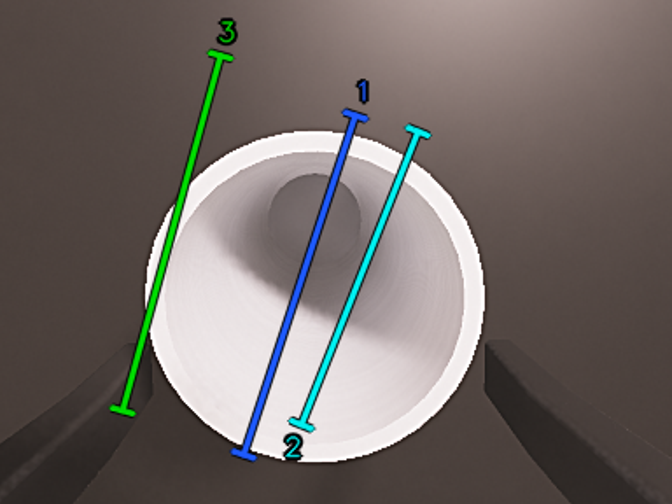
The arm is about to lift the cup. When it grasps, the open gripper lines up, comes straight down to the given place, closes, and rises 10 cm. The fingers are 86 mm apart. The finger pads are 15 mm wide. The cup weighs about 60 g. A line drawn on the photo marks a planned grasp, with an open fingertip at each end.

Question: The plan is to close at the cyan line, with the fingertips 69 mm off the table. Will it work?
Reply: Yes
